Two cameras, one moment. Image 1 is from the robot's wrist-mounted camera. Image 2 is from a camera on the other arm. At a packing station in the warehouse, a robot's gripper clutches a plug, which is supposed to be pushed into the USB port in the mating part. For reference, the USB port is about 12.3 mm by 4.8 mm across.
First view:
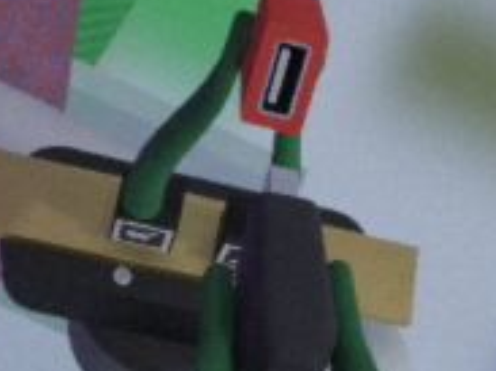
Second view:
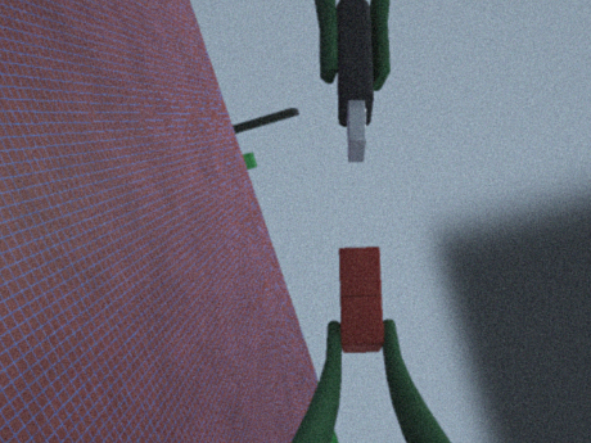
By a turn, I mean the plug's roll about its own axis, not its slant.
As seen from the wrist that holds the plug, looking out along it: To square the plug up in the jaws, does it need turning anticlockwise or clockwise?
Anticlockwise
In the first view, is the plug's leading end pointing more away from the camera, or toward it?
Away
